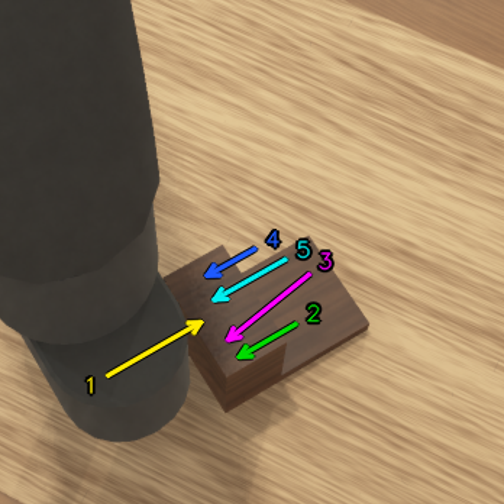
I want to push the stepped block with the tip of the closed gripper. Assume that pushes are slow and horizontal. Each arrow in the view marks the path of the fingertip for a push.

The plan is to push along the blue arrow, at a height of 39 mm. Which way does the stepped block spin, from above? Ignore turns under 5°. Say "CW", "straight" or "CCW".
CCW
